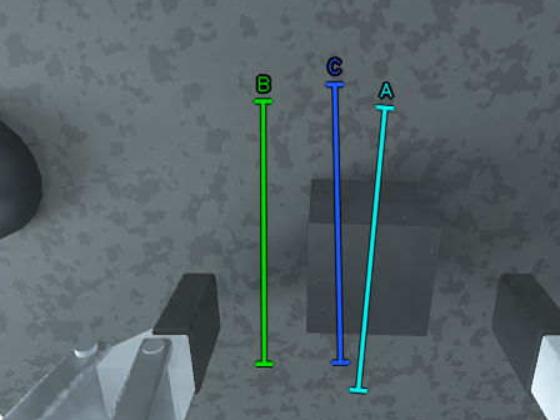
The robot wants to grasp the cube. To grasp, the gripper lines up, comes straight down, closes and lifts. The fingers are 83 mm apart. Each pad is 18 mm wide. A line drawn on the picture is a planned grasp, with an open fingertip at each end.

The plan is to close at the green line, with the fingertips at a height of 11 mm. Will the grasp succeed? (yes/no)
no
